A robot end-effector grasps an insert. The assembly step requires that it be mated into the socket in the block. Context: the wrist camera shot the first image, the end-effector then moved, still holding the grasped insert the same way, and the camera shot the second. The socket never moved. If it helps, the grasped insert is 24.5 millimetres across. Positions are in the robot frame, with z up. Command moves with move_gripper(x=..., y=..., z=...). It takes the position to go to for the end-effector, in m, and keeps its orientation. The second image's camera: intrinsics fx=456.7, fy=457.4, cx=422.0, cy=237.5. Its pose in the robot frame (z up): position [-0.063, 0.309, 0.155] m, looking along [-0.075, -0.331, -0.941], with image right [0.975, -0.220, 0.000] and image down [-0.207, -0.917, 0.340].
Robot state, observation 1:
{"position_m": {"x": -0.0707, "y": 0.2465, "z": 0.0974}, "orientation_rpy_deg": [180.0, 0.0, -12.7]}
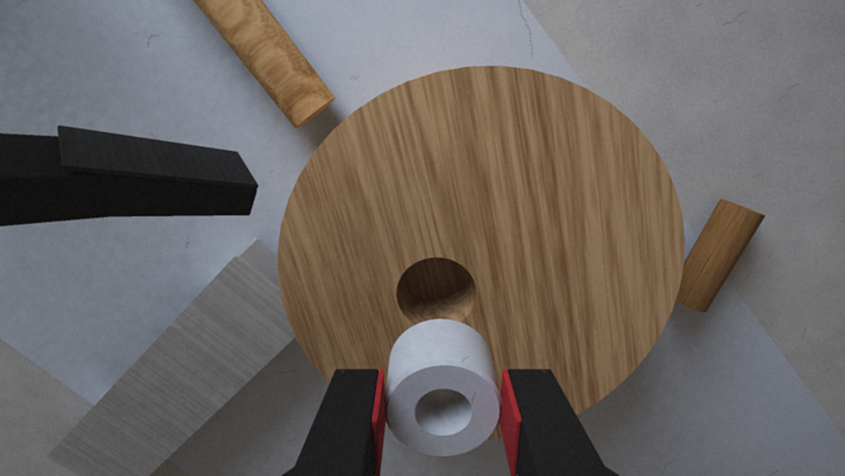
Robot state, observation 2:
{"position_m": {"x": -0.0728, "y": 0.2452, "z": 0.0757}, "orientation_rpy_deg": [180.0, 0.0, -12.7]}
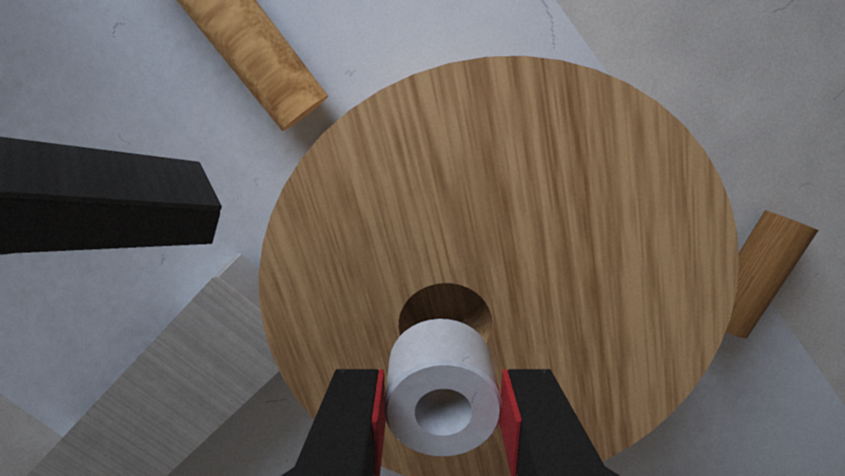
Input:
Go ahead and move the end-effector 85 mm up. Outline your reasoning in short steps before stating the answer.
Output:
Now at {"x": -0.0728, "y": 0.2452, "z": 0.0757}
Move by {"x": 0.0000, "y": 0.0000, "z": 0.0850}
x: -0.0728 + 0.0000 = -0.0728
y: 0.2452 + 0.0000 = 0.2452
z: 0.0757 + 0.0850 = 0.1607
Answer: move_gripper(x=-0.0728, y=0.2452, z=0.1607)
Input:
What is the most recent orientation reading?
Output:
[180.0, 0.0, -12.7]
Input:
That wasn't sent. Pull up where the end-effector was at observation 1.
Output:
{"x": -0.0707, "y": 0.2465, "z": 0.0974}
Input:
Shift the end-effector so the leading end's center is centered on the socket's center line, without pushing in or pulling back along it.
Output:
move_gripper(x=-0.0707, y=0.2464, z=0.0757)
